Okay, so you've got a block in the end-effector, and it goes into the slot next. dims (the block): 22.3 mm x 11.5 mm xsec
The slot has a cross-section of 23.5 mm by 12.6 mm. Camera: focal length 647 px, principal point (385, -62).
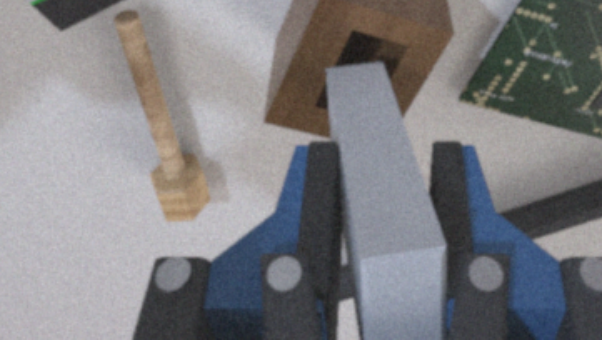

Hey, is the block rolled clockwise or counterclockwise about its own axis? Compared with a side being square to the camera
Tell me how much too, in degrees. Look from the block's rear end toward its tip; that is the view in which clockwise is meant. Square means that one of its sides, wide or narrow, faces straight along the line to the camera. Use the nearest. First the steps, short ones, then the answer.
Across its tip, its midline runs from (333, 113) to (378, 107)
Square to the camera, that would run from (334, 116) to (378, 104)
So it's rolled about 9° clockwise
Answer: 9° clockwise
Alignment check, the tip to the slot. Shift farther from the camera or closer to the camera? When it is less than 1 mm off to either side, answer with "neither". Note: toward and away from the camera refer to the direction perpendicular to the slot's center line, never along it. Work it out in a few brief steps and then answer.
Tip at (356, 110), slot at (360, 77)
Gap along the axis ≈ 5.7 mm
Pushed straight in, it lands at (356, 90)
Its miss has a component of 12.9 px farther from the camera
Scale that way ≈ 3.37 px/mm
Offset = 12.9 / 3.37 = 3.8 mm
Answer: Closer
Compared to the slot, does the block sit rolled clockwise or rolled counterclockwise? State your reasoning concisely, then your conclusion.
Across its tip, its midline runs from (333, 113) to (378, 107)
Matched to the slot, that would run from (334, 105) to (377, 115)
So it's rolled about 23° counterclockwise
Answer: Counterclockwise
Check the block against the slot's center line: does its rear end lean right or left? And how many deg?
7° right
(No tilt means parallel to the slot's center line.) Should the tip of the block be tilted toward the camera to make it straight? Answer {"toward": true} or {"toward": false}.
{"toward": true}
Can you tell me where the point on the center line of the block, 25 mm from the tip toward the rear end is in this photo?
(375, 191)
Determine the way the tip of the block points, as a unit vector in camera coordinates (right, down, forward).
[-0.17, -0.31, 0.93]
